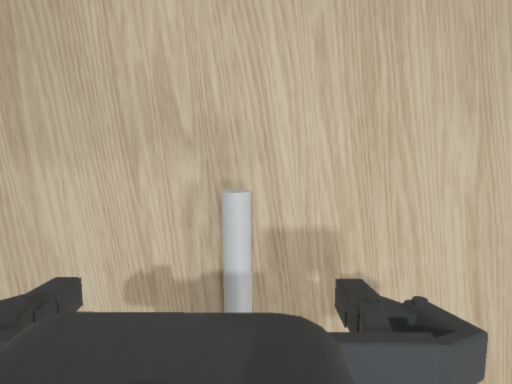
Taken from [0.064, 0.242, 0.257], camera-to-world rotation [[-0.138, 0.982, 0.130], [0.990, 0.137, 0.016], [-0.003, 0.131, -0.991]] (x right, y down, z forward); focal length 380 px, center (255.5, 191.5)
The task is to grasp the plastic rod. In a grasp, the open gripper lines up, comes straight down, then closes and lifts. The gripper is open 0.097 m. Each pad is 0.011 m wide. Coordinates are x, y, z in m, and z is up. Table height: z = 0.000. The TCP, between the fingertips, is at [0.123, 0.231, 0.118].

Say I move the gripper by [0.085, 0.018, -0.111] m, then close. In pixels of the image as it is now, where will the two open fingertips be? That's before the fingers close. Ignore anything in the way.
[170, 348] and [308, 349]

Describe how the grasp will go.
It's held firmly, and lifts cleanly.

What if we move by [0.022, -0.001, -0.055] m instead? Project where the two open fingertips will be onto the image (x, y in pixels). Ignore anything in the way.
[124, 290] and [305, 291]

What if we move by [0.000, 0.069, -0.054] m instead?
[259, 268] and [443, 269]

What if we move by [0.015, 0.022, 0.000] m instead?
[135, 335] and [384, 337]

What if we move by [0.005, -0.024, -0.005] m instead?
[27, 290] and [271, 291]
